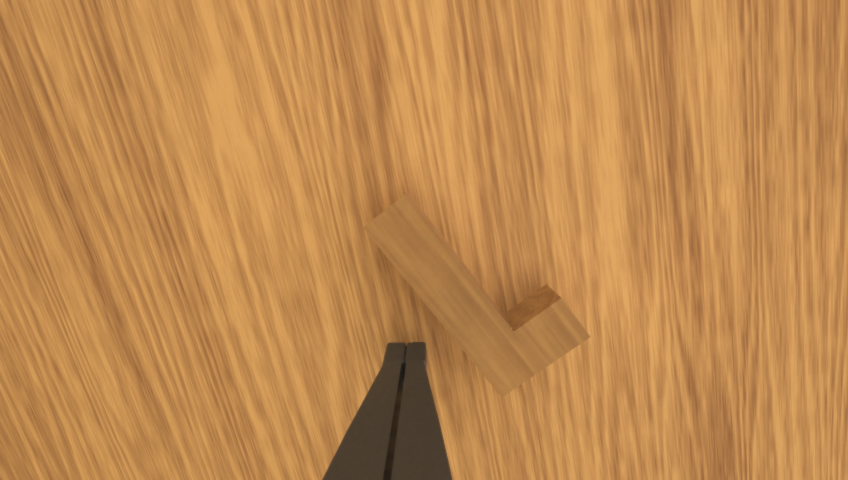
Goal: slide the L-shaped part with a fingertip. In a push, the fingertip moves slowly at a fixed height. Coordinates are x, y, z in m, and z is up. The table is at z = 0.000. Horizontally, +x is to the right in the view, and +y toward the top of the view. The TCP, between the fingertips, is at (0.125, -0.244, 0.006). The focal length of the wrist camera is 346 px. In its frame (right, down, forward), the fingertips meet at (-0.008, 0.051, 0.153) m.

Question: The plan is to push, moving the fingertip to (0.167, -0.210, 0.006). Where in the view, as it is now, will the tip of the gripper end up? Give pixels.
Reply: (504, 282)

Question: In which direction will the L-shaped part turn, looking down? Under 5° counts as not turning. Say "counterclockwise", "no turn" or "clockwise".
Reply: counterclockwise
